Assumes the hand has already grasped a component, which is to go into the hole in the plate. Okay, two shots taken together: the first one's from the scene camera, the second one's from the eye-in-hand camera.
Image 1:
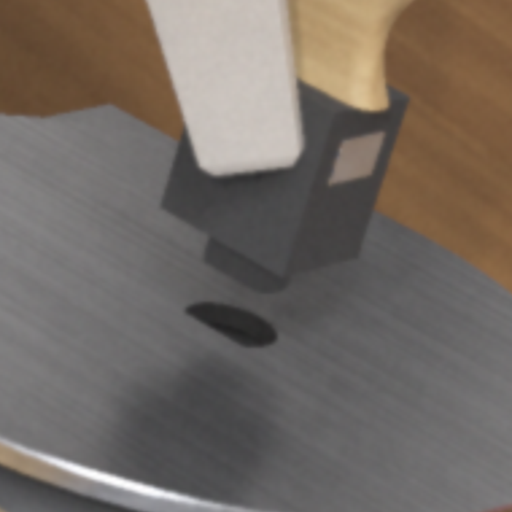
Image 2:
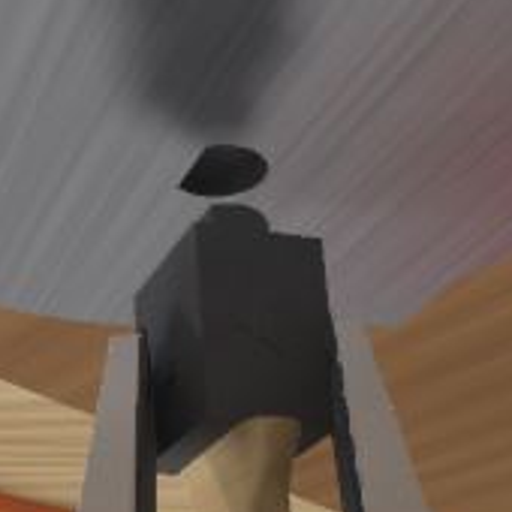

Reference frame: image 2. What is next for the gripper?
It's lined up and straight, so guide it straight in.
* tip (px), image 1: (245, 273)
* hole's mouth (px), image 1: (230, 324)
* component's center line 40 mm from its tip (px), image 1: (326, 14)
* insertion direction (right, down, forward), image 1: [-0.17, 0.88, 0.45]
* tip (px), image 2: (221, 225)
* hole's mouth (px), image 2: (218, 171)
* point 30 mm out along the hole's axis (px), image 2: (232, 377)
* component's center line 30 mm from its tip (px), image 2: (236, 440)
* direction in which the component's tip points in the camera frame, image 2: [-0.05, -0.92, 0.38]
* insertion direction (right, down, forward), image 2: [-0.05, -0.92, 0.38]
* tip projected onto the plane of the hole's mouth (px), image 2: (217, 171)
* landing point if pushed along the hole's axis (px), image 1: (229, 324)
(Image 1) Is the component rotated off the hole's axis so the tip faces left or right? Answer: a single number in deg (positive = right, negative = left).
0
